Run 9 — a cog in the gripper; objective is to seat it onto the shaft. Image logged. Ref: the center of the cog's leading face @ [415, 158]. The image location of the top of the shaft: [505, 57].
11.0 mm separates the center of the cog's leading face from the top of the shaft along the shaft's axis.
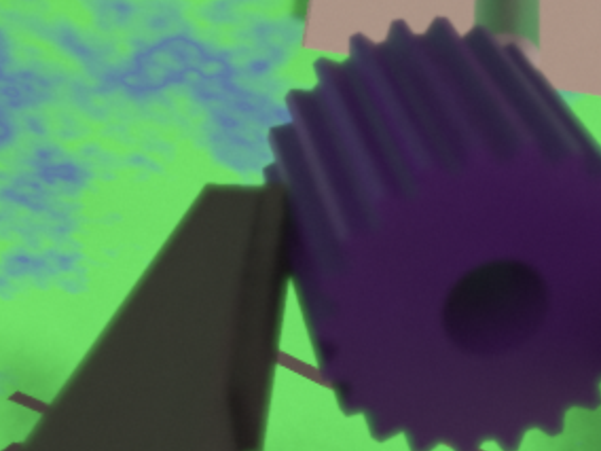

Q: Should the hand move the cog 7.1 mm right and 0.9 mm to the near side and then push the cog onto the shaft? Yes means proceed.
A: No. Swing the cog's tail end 17° left and 23° to the far side, pivoting on its leading end. Then make that move, and guide it straight on.
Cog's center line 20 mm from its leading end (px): [486, 290]
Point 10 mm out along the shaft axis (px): [503, 145]
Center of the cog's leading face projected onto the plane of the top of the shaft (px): [423, 60]
